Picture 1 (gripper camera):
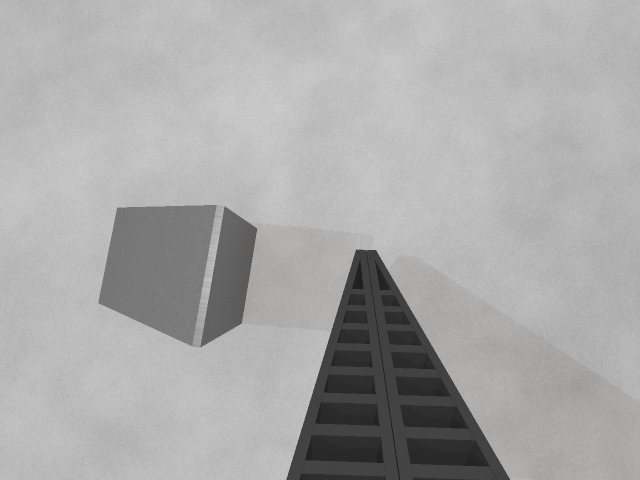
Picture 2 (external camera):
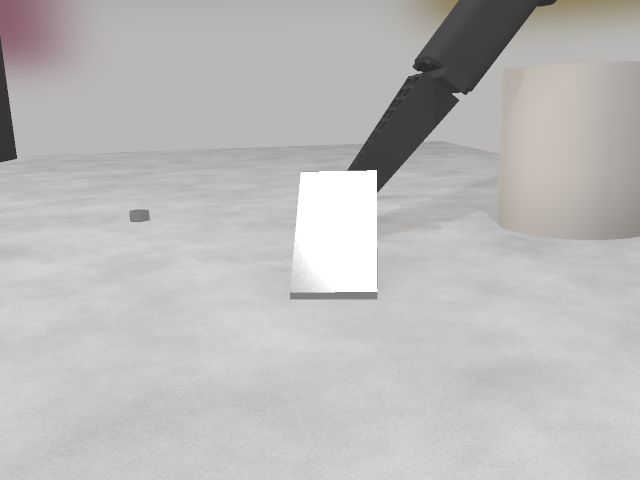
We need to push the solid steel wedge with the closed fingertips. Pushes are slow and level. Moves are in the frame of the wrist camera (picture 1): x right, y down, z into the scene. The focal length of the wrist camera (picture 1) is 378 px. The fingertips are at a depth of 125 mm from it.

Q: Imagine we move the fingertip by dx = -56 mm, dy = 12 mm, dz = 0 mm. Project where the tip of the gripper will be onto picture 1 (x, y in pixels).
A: (193, 306)

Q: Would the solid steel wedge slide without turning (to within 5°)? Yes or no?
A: No

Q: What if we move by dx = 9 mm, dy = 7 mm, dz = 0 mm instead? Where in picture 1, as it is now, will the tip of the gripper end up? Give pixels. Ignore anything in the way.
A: (391, 289)
